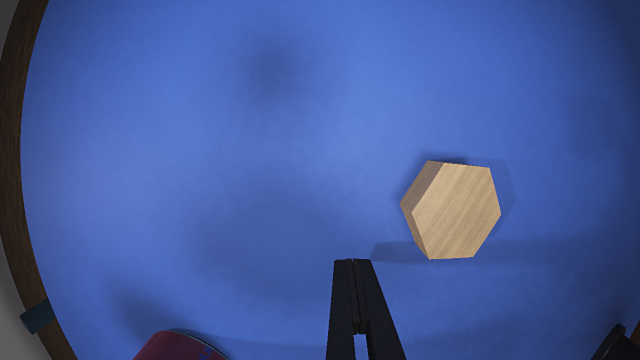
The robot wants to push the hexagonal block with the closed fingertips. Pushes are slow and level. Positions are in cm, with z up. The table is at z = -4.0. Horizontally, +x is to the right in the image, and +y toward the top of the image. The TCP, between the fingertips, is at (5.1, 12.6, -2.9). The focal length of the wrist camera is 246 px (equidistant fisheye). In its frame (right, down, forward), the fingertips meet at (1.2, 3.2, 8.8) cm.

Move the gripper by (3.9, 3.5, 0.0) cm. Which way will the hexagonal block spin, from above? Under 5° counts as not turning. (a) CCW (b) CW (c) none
b
